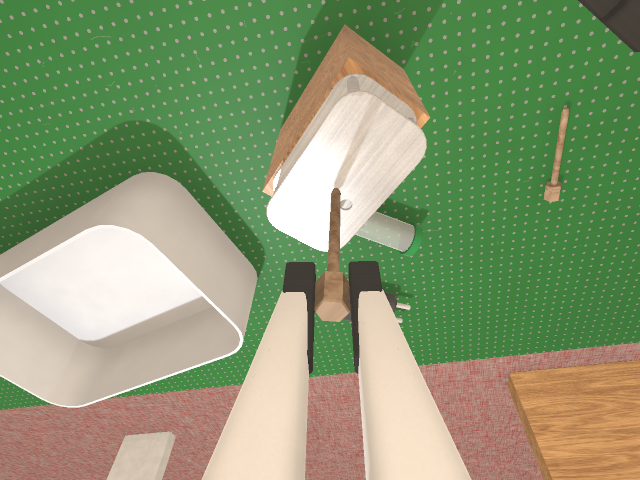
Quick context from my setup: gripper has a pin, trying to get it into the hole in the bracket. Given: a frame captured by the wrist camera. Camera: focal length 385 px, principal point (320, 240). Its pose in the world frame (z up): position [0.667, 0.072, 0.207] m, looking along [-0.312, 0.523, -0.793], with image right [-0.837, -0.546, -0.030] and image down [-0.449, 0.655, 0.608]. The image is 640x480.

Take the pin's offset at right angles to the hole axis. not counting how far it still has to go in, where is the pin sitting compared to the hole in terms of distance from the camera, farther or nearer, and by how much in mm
nearer, 8.4 mm
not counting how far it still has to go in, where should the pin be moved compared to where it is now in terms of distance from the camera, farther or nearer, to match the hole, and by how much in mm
farther, 8.4 mm
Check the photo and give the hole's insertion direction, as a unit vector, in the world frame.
[0.00, 0.00, -1.00]
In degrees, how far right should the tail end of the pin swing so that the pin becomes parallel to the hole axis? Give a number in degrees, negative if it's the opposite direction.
+1
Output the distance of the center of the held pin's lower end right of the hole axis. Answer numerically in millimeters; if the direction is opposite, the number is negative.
-4.1
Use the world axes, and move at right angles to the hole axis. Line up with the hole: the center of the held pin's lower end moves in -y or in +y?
+y
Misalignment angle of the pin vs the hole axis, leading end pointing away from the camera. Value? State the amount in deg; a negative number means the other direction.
-1
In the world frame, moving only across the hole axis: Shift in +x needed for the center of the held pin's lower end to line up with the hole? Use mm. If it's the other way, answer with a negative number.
-8.2
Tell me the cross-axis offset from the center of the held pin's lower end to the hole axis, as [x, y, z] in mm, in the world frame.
[-8.2, 4.3, 0.0]
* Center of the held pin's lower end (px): (336, 190)
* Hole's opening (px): (345, 205)
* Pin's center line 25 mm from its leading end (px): (334, 224)
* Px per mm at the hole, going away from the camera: 1.9
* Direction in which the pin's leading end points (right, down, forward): [0.05, -0.62, 0.78]
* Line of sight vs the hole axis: 32°
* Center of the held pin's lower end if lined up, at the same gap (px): (345, 206)
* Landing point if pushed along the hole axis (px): (336, 189)
